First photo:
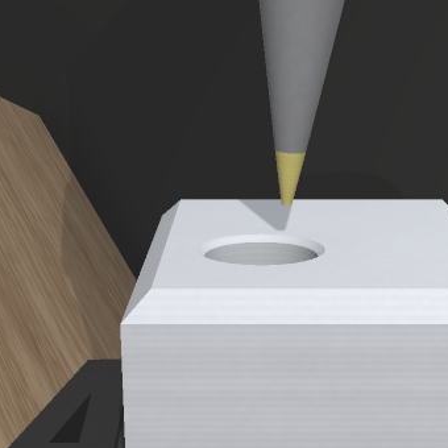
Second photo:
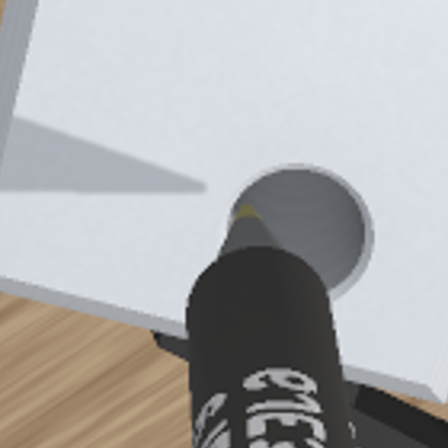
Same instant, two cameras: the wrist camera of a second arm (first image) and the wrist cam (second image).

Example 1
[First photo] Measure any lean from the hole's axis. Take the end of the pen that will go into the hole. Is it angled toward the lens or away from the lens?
Away from the lens

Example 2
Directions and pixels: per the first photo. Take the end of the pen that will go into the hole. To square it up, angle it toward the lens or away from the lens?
Toward the lens

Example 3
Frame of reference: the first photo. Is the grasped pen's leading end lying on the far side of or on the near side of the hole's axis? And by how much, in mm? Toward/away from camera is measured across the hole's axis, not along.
Far side, 5 mm

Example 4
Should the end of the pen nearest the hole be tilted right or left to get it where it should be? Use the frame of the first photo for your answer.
right

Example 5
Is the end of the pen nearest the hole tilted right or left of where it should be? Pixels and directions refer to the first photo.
left

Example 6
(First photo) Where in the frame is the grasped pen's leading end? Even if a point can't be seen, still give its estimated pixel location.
(286,204)

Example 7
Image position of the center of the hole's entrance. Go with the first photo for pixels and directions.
(261,248)

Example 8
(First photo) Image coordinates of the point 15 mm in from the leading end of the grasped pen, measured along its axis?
(297,47)

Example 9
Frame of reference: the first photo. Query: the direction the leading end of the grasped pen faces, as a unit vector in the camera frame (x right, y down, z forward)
[-0.06, 0.94, 0.34]

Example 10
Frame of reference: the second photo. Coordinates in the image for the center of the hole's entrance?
(295,238)

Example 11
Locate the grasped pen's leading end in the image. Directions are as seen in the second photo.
(246,210)

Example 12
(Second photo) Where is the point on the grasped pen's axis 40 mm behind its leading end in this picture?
(271,427)

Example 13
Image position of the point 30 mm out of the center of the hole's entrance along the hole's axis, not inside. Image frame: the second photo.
(297,413)

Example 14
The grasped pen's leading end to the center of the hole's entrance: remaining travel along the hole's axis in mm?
3 mm

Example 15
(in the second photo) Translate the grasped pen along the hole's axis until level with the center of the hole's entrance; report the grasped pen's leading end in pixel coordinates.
(246,193)

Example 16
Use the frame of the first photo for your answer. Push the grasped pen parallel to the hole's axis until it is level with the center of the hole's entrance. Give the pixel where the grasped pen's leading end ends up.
(286,237)
